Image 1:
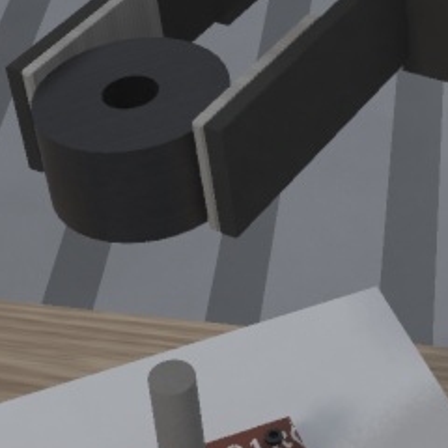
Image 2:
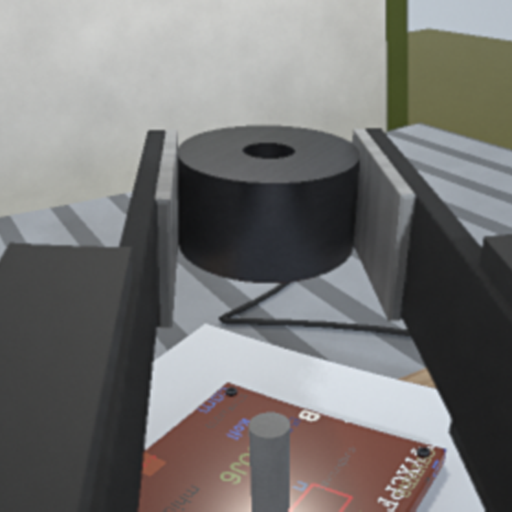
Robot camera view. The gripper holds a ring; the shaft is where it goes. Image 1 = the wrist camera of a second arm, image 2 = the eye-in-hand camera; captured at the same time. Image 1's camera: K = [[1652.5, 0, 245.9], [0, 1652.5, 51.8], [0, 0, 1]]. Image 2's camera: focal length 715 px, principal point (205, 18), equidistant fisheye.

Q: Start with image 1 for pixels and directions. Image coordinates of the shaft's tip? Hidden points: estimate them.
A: (171, 377)
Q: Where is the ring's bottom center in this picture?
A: (147, 181)
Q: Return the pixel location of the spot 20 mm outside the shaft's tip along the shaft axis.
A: (160, 297)
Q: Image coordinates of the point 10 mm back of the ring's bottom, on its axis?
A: (138, 134)
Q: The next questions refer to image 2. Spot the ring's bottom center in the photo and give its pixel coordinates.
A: (265, 242)
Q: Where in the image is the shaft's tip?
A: (269, 424)
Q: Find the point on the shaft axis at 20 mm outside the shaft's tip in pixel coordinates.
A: (268, 352)
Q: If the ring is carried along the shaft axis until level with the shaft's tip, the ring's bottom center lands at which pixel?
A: (269, 427)
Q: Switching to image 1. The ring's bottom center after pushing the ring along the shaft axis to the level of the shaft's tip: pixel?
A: (174, 374)
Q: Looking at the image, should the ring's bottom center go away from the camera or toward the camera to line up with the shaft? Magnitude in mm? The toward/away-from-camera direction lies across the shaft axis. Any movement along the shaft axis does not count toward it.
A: 1 mm toward
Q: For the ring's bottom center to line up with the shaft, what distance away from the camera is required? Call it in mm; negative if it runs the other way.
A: -1
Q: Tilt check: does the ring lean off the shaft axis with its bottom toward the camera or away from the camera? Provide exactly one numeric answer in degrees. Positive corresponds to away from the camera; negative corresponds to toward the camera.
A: -2
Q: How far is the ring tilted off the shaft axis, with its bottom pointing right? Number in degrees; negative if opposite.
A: +2
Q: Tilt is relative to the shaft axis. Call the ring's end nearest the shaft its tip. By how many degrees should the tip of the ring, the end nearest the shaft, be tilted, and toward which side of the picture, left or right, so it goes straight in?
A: 2° to the left
